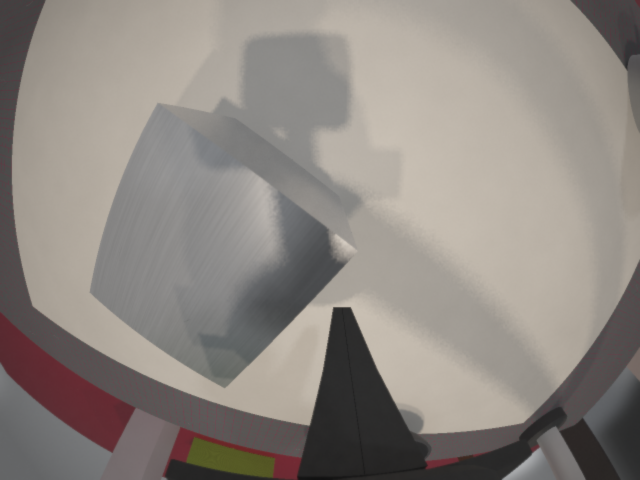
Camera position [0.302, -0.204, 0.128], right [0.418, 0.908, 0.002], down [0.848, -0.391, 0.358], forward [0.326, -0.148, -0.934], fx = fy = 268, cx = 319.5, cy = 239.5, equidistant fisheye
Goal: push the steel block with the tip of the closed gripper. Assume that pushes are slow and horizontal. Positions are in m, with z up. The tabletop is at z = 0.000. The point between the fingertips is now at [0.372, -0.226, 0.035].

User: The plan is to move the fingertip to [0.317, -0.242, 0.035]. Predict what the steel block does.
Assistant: It slides, and turns counterclockwise by about 25° (seen from above).
